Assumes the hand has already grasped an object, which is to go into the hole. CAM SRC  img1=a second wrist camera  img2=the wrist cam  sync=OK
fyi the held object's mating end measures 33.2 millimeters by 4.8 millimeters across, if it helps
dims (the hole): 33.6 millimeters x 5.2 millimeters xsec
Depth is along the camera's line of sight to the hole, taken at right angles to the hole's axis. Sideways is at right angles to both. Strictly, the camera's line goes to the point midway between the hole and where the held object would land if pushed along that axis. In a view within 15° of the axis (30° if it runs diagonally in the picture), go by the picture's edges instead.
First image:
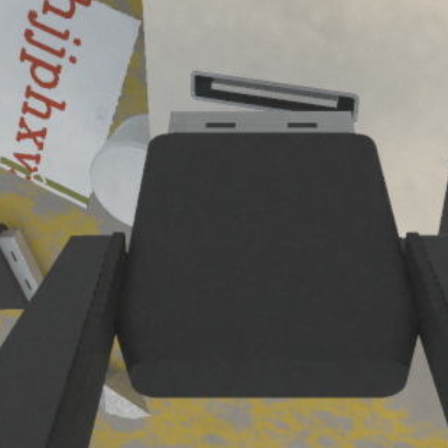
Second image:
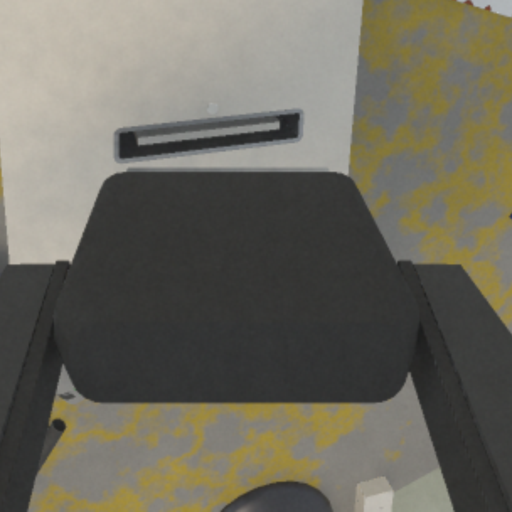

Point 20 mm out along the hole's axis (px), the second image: [245, 196]
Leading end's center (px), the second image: [227, 181]
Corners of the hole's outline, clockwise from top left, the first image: [194, 74], [354, 97], [352, 120], [194, 95]
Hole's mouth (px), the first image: [271, 96]
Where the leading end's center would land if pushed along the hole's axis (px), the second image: [208, 145]
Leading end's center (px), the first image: [260, 119]
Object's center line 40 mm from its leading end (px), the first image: [267, 329]
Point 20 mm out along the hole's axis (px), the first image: [246, 152]
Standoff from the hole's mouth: 12.1 mm
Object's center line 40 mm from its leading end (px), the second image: [236, 325]
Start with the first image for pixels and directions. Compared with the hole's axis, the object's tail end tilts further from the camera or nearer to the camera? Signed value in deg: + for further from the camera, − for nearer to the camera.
4
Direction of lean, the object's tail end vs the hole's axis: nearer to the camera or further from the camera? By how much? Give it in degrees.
Further, 4 deg
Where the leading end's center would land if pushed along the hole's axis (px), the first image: [274, 88]
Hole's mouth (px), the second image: [211, 135]
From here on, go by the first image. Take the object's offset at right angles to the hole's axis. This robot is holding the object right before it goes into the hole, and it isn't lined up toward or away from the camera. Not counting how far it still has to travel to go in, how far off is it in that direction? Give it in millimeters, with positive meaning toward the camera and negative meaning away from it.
+2.1 mm
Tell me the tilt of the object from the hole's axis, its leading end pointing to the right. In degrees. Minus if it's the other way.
-17
